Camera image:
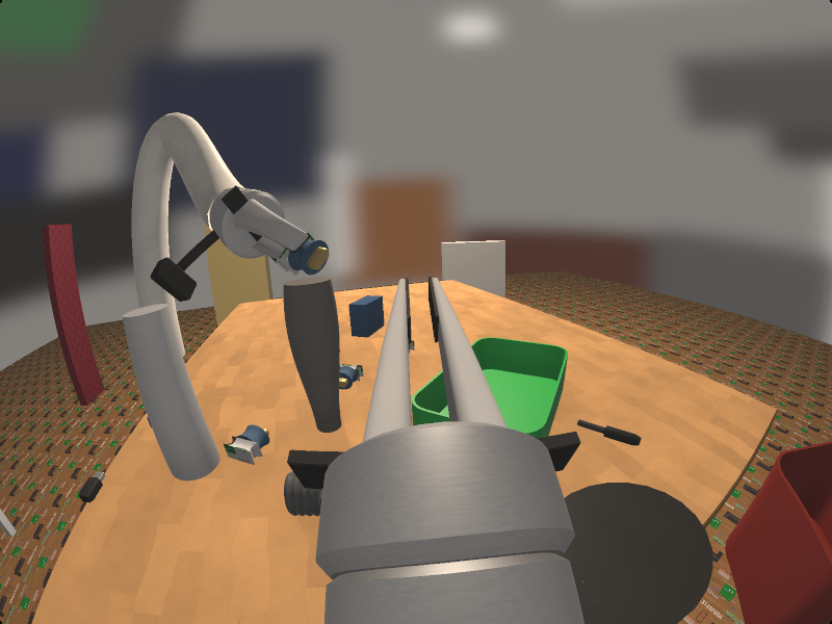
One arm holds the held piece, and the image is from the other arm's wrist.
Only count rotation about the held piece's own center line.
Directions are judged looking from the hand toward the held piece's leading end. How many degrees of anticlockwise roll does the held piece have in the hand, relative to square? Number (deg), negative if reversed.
-5

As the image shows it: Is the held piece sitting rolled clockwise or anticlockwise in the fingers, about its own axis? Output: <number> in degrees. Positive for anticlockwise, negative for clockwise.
5
